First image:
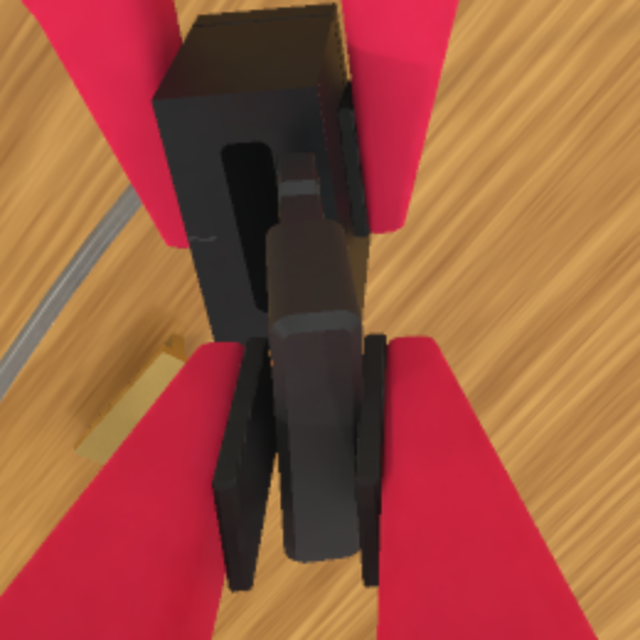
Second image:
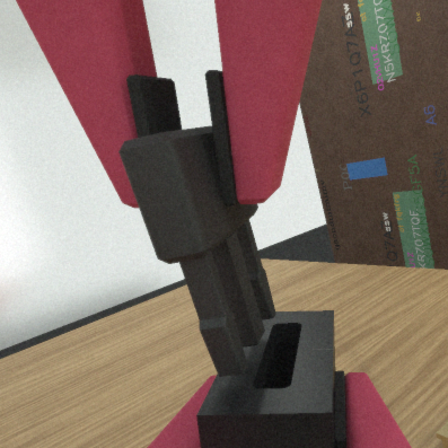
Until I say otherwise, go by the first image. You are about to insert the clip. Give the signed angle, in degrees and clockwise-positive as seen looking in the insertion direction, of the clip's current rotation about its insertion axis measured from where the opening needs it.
+7°

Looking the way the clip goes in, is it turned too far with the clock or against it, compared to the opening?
With it

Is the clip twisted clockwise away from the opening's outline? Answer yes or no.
Yes

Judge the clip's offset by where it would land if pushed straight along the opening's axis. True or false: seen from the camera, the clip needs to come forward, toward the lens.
False

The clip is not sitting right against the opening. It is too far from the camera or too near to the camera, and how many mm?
Too near to the camera, by 2.8 mm.

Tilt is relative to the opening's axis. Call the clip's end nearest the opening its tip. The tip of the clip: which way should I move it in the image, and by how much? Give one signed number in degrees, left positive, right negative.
-9°

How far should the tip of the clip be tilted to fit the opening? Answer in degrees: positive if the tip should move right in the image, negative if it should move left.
+9°

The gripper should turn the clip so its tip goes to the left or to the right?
So the tip goes to the right.

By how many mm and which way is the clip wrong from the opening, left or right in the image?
4.0 mm right

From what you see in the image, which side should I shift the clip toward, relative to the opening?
The left

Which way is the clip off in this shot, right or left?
It's off to the right.

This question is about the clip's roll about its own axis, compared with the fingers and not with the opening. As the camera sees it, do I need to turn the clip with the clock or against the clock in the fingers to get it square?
against

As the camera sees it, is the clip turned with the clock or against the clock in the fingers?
with

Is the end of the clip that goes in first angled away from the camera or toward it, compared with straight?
away

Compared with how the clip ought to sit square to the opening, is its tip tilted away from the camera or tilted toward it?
Away from the camera
